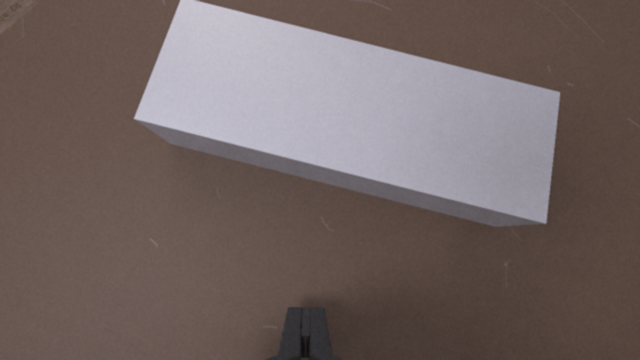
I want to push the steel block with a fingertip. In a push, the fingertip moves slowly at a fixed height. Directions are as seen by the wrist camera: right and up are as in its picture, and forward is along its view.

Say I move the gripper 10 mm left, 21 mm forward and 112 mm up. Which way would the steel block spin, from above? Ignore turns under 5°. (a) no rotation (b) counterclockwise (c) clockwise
c
